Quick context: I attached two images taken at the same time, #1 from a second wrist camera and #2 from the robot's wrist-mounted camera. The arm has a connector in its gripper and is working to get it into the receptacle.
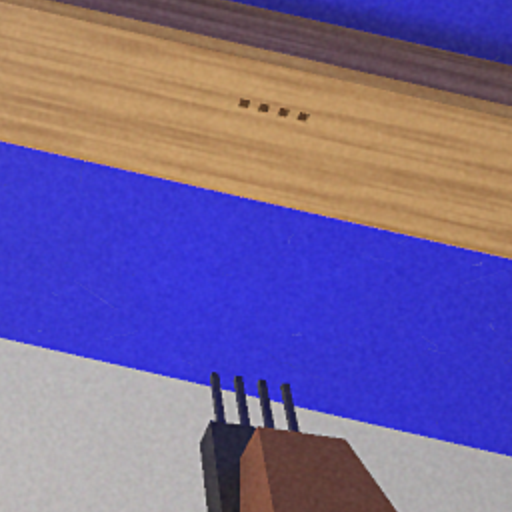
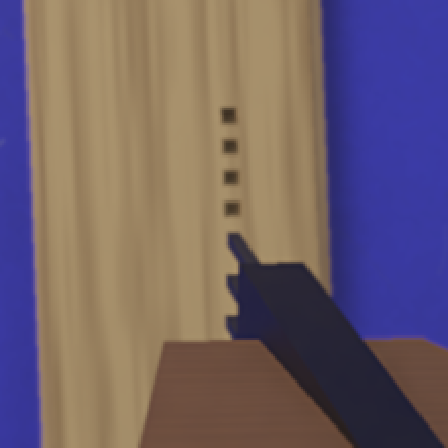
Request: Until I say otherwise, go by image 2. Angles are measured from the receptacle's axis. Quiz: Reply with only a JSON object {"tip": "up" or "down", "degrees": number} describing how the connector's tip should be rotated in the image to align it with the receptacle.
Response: {"tip": "down", "degrees": 7}
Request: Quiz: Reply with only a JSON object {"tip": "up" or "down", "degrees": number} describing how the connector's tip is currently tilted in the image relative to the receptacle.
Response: {"tip": "up", "degrees": 7}
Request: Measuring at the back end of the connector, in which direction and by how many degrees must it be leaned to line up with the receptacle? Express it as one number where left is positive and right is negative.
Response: +9°
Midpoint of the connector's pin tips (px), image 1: (249, 380)
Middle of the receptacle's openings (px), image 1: (273, 110)
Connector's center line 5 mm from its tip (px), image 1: (255, 417)
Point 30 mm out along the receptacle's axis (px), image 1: (264, 287)
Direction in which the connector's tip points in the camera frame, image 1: [0.03, -0.69, 0.72]
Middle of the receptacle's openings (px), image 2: (231, 162)
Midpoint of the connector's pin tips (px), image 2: (231, 300)
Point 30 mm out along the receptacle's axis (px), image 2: (277, 256)
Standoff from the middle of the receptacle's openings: 39.7 mm
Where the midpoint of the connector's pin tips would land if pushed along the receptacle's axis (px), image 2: (183, 164)
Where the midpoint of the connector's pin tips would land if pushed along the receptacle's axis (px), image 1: (265, 133)
